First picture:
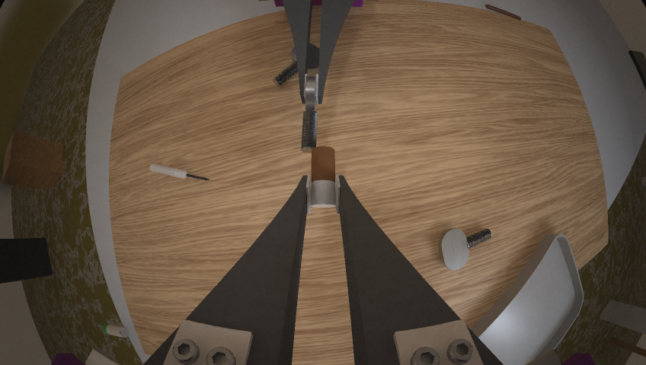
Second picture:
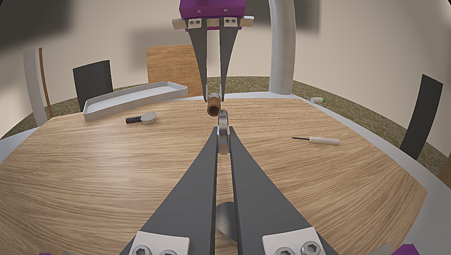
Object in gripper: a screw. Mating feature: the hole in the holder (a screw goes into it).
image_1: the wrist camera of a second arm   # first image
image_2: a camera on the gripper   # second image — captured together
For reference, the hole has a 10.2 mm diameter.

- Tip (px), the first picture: [308, 150]
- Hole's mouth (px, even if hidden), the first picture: [323, 150]
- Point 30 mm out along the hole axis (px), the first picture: [323, 109]
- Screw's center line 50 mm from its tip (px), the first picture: [312, 85]
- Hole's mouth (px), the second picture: [213, 110]
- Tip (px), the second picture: [223, 113]
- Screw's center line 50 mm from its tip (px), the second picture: [223, 143]
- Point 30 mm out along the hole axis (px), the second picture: [213, 126]
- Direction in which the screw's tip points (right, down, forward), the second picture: [-0.02, -0.55, 0.84]
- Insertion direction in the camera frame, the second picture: [-0.05, -0.58, 0.82]
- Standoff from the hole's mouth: 1.2 mm
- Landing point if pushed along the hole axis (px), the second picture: [222, 112]
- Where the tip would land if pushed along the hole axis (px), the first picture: [308, 152]
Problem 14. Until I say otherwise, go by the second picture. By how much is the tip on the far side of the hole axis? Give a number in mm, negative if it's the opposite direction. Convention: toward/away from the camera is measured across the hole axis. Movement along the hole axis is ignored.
2.7
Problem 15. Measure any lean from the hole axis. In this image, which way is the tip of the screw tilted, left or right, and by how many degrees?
Right, 2 degrees
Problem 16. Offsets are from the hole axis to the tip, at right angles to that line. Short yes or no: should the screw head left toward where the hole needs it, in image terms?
Yes
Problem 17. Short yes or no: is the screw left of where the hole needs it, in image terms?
No
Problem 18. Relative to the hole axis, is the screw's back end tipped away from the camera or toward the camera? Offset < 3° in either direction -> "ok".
ok
